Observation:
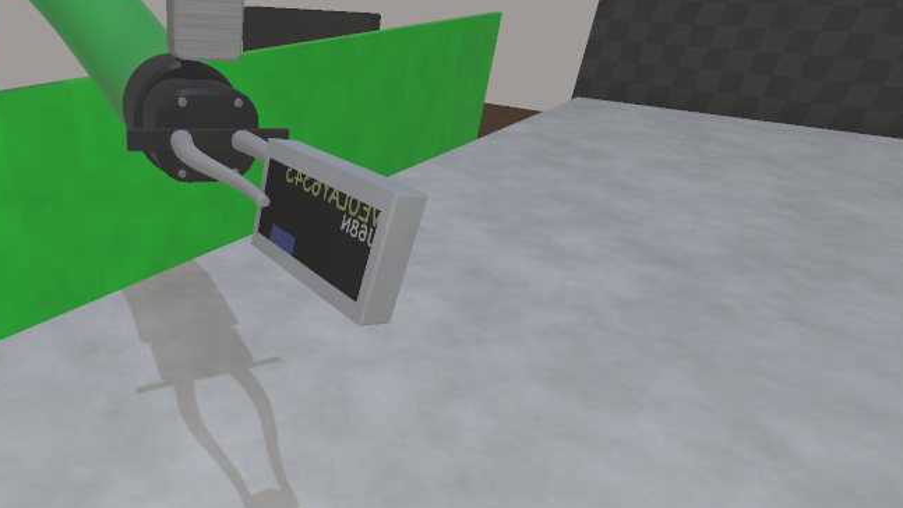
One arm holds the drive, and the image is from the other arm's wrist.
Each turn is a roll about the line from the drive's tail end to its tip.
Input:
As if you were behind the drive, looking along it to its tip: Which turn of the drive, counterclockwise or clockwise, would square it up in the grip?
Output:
clockwise
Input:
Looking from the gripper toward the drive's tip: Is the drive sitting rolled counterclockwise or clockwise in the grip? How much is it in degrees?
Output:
counterclockwise, 6 degrees
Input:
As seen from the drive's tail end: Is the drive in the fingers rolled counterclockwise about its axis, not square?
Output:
yes
